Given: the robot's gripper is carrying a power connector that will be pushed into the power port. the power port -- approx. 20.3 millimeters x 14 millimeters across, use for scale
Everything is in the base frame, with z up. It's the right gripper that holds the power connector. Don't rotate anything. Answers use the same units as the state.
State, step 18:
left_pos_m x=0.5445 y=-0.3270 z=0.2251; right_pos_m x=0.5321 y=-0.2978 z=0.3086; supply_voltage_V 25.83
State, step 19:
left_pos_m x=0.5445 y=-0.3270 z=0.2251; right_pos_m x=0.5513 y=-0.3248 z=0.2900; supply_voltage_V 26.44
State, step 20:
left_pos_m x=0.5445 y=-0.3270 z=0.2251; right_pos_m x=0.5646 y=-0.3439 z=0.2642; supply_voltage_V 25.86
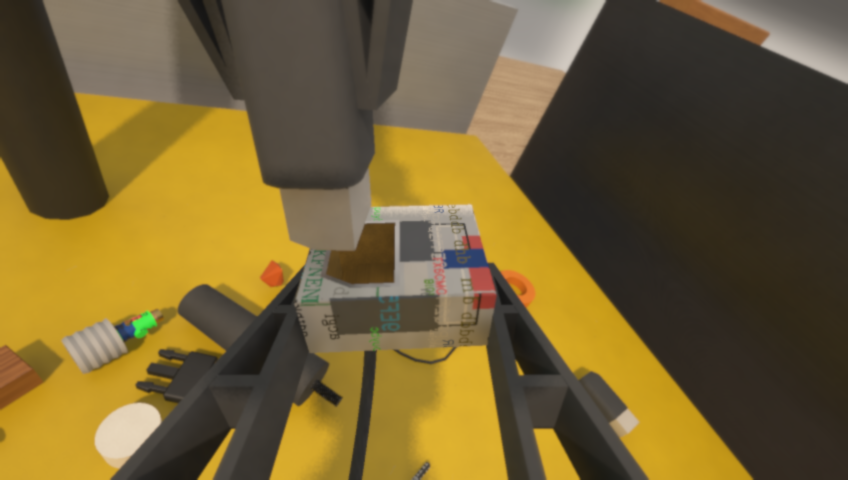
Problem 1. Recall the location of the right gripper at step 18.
x=0.5321 y=-0.2978 z=0.3086
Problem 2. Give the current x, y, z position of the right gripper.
x=0.5646 y=-0.3439 z=0.2642
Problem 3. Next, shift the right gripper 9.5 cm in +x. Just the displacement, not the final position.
x=0.0950 y=0.0000 z=0.0000
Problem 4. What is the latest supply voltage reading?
25.86 V
